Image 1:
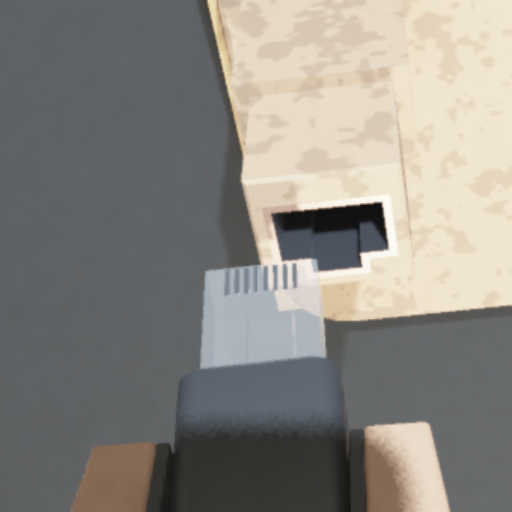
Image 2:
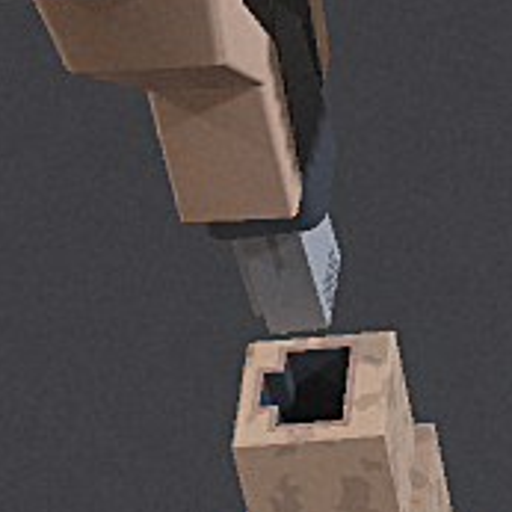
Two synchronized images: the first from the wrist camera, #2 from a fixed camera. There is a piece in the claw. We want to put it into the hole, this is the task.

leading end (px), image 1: x=265, y=284
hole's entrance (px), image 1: x=331, y=231
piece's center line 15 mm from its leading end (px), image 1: x=265, y=403
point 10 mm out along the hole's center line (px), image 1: x=331, y=297
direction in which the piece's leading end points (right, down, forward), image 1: [-0.07, -0.59, 0.80]
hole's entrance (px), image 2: x=313, y=385
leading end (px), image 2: x=306, y=296
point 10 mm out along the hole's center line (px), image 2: x=298, y=315
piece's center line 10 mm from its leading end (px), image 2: x=284, y=228
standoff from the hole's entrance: 6.8 mm
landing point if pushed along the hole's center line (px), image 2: x=316, y=343
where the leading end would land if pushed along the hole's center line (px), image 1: x=268, y=240
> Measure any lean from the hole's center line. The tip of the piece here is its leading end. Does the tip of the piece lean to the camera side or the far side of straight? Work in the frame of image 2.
It leans to the far side, by 1.8°.
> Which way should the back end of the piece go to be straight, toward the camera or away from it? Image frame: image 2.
Away from the camera, by 1.8°.
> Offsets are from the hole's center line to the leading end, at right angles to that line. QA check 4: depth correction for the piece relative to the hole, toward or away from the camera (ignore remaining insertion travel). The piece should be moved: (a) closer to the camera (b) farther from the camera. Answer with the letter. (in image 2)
a
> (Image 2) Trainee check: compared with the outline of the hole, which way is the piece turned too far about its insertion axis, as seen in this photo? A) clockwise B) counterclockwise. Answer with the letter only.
A
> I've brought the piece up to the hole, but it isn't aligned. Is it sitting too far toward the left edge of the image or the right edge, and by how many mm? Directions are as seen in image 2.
The right edge, 1.3 mm
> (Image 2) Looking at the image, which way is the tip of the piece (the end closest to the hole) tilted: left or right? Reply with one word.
right
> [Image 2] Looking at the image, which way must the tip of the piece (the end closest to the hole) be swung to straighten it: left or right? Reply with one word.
left
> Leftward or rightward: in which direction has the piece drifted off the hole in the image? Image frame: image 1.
Leftward
